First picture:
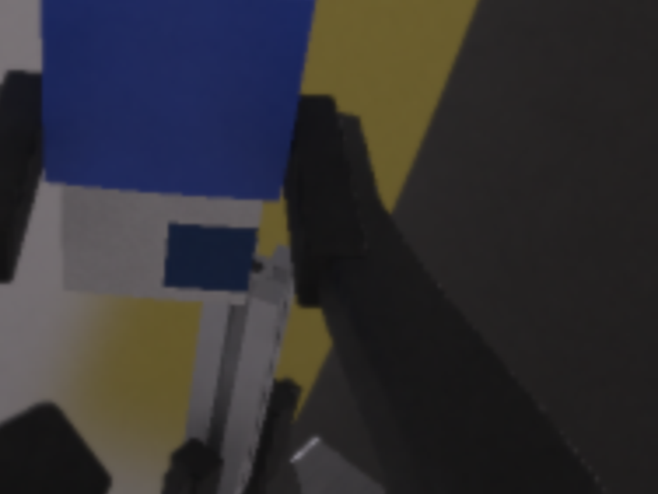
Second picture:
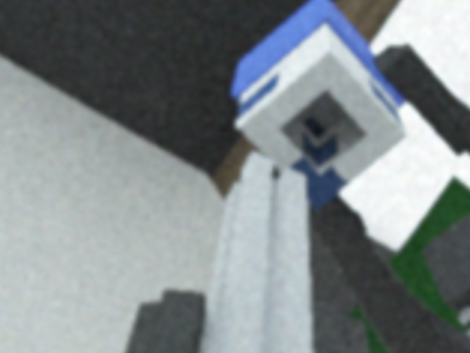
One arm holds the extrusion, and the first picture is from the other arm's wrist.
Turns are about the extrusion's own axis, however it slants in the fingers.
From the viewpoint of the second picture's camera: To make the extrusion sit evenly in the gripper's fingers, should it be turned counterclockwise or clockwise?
Counterclockwise
